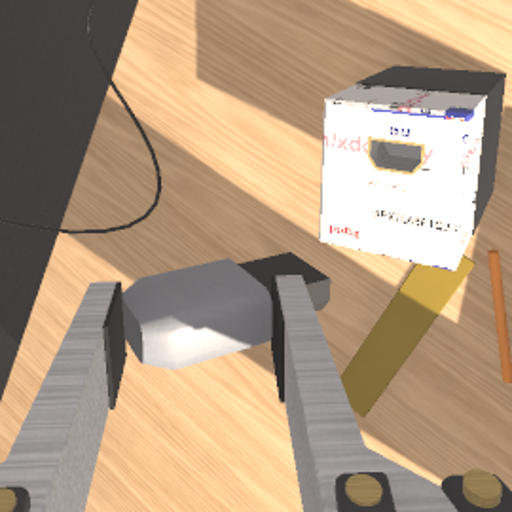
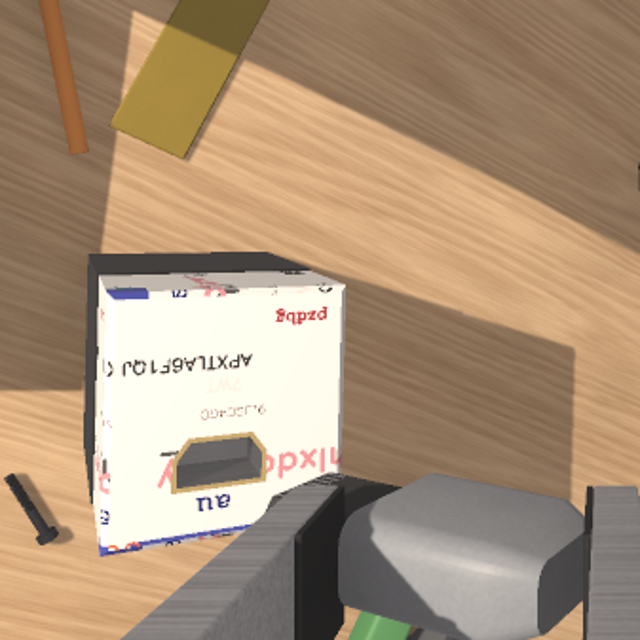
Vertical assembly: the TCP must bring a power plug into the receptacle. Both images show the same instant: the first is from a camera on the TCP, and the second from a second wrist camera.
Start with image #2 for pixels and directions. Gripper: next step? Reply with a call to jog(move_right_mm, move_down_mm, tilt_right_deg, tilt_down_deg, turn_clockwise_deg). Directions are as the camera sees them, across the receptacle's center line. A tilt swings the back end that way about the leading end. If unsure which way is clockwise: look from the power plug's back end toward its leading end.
jog(-0.4, 13.2, -33, -1, 2)

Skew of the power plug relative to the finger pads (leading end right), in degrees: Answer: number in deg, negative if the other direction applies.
-64
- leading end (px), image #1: (309, 281)
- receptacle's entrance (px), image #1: (394, 156)
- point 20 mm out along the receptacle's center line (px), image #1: (378, 171)
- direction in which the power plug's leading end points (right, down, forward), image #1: [0.89, -0.10, 0.44]
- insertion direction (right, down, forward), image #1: [0.50, -0.20, 0.84]
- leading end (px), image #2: (300, 513)
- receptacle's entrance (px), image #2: (220, 461)
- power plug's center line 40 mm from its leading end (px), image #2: (520, 565)
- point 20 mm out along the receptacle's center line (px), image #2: (235, 487)
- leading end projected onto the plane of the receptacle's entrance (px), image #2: (221, 404)
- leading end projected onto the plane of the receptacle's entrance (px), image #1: (392, 191)
